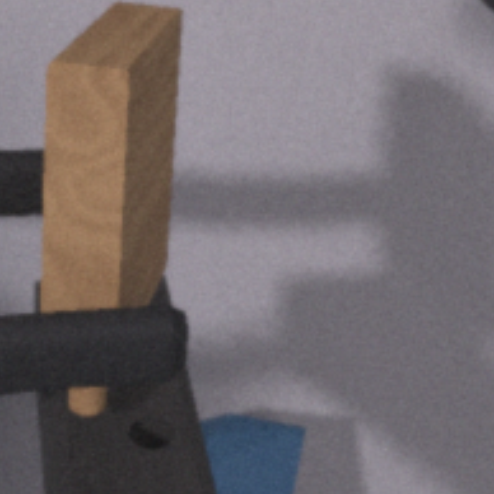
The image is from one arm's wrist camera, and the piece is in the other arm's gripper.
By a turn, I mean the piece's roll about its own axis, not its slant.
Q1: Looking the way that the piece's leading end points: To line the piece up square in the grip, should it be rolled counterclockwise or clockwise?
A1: counterclockwise
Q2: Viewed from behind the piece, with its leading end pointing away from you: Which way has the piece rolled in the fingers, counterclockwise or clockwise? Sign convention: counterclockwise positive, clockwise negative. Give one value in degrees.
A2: -21
